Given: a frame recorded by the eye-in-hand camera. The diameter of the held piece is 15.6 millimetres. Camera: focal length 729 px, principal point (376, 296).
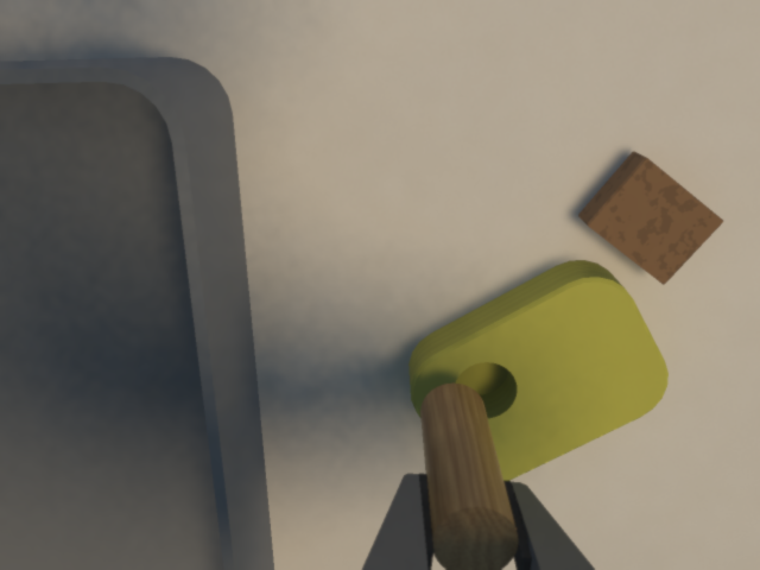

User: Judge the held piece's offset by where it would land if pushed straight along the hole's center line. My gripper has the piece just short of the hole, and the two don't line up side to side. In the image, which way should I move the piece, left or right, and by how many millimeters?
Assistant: Right, 9 mm

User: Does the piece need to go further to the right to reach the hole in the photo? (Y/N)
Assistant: Y

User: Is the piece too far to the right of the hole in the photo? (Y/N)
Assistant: N
